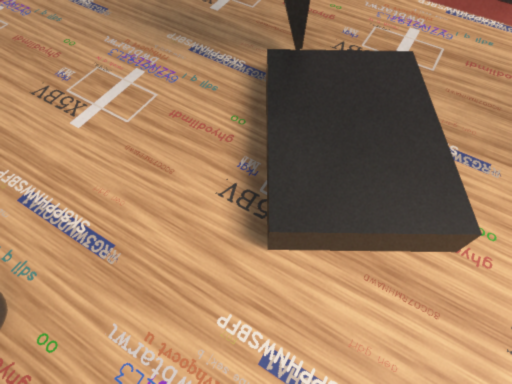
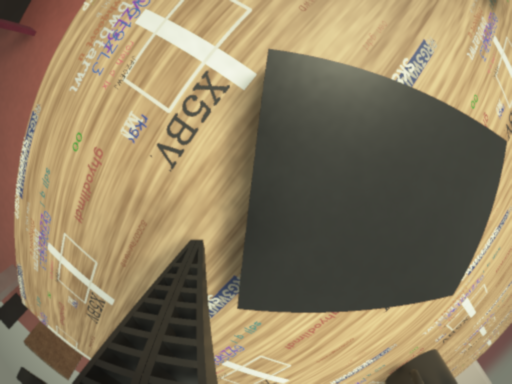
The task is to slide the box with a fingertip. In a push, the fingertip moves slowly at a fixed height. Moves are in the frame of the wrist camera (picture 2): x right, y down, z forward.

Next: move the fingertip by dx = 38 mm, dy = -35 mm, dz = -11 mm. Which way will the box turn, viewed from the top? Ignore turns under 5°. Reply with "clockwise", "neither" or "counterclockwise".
clockwise
